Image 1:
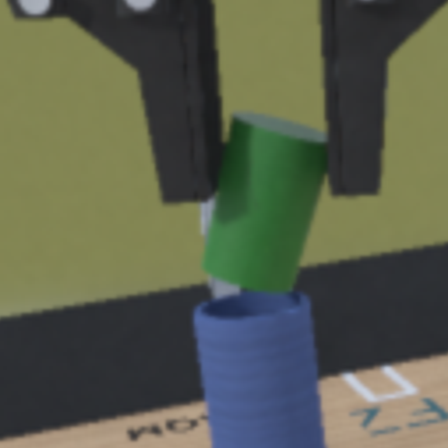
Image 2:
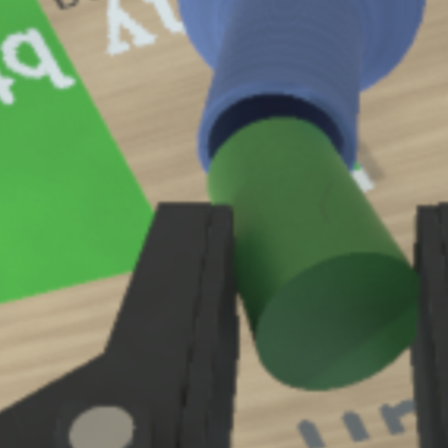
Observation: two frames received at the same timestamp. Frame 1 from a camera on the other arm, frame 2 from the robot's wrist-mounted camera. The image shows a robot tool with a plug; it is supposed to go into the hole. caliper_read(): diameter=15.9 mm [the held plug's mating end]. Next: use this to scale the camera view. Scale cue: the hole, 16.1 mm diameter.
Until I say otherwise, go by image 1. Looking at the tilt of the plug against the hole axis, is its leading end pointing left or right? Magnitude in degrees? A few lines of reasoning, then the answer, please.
Leading end at [247, 276]
20 mm back along its center line: [277, 155]
If it were straight, that would be at [231, 151]
The difference has a component of 45.5 px right
At about 6.42 px/mm, that's 45.5 / 6.42 = 7.1 mm
Its back end leans asin(7.1 / 20) = 21° that way, so its leading end points left
Final answer: left, 21 deg
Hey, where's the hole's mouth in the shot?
[251, 304]
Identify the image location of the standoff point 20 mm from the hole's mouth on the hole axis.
[235, 180]
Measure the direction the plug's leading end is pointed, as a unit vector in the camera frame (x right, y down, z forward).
[-0.26, 0.93, 0.27]
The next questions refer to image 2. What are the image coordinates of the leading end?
[271, 174]
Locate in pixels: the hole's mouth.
[276, 151]
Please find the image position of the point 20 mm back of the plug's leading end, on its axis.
[327, 292]
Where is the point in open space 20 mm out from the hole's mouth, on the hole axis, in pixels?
[258, 268]
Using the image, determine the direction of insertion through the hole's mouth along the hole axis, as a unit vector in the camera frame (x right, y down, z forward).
[0.08, -0.51, 0.85]
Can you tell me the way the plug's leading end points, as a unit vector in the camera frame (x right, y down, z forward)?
[-0.28, -0.48, 0.83]
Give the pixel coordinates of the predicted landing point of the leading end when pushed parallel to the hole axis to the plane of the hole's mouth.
[275, 151]
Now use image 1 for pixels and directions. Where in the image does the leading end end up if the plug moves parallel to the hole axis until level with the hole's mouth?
[250, 304]
